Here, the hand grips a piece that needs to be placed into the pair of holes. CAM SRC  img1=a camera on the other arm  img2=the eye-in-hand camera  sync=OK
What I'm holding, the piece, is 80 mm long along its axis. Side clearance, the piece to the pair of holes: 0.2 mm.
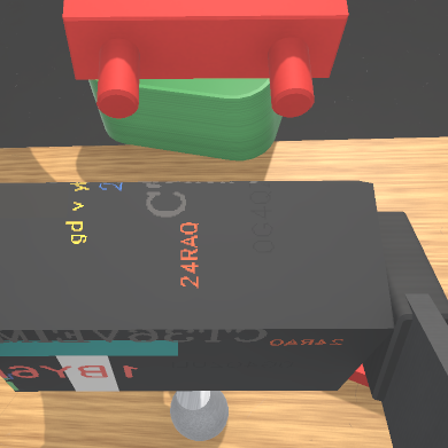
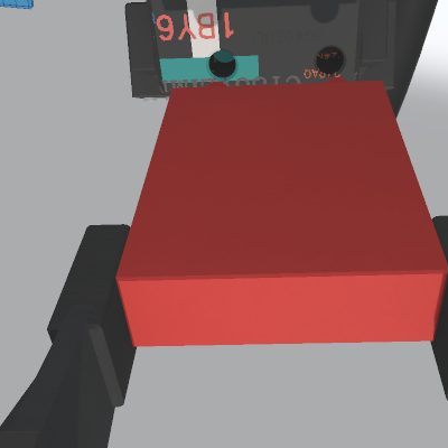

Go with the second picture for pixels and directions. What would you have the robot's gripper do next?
It's lined up and straight, so guide it straight in.
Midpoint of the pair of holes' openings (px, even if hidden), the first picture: (207, 206)
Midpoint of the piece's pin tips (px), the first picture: (205, 106)
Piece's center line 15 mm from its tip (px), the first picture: (203, 38)
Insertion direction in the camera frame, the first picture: [0.00, 0.92, -0.38]
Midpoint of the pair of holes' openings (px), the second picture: (276, 63)
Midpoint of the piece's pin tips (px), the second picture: (276, 92)
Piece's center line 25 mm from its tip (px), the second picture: (277, 139)
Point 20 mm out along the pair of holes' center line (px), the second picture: (276, 93)
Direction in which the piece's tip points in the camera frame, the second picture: [0.01, -0.67, 0.75]
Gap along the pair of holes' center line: 20 mm
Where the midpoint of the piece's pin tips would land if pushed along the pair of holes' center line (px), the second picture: (276, 63)
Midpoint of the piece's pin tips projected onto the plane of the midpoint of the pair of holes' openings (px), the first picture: (208, 207)
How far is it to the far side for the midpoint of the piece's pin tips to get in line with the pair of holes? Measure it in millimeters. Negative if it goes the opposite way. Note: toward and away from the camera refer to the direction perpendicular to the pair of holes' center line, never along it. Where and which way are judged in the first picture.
0
